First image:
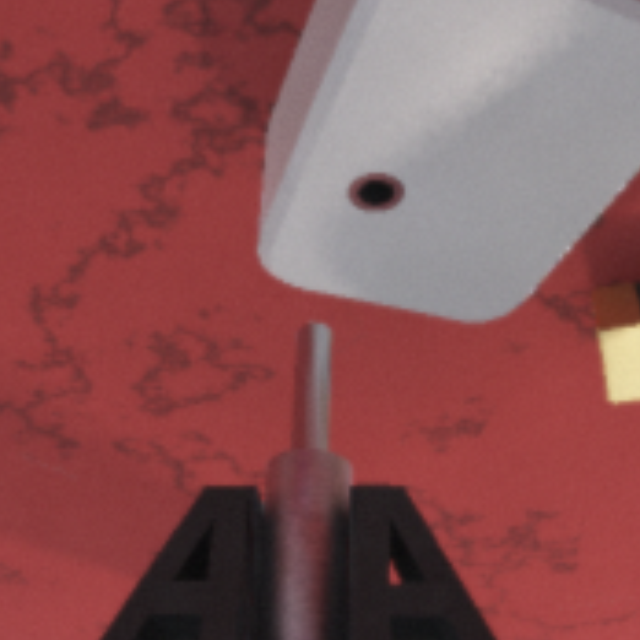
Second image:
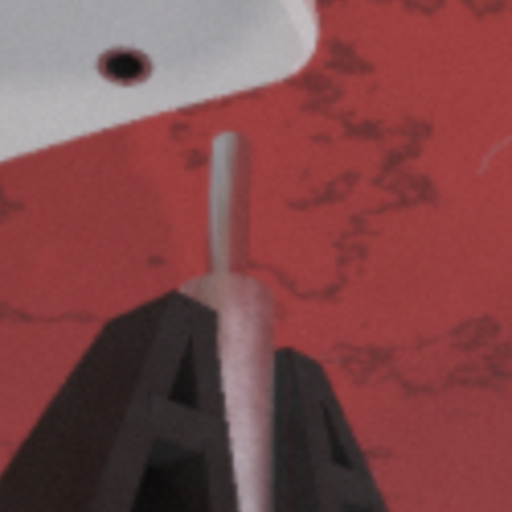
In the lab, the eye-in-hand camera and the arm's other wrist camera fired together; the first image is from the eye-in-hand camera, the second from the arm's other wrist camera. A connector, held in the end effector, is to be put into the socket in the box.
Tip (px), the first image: (314, 329)
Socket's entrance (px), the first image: (376, 192)
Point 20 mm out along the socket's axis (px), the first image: (381, 335)
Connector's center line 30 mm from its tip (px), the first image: (304, 578)
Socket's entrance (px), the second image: (124, 66)
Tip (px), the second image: (232, 139)
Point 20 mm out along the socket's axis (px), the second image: (104, 214)
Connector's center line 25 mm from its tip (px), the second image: (223, 367)
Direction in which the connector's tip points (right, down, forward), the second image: [0.00, -0.93, 0.36]
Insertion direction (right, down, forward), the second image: [0.00, -0.92, 0.39]
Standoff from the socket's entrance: 11.8 mm
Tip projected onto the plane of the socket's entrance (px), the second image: (236, 56)
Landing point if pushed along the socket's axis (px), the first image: (316, 252)
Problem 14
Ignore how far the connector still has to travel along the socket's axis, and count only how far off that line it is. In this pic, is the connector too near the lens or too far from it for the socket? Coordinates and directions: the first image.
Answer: Too far
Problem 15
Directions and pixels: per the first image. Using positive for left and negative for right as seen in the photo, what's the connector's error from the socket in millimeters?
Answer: +7.0 mm
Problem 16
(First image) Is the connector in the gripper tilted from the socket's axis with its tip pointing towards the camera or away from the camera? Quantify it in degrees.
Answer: Away, 1°
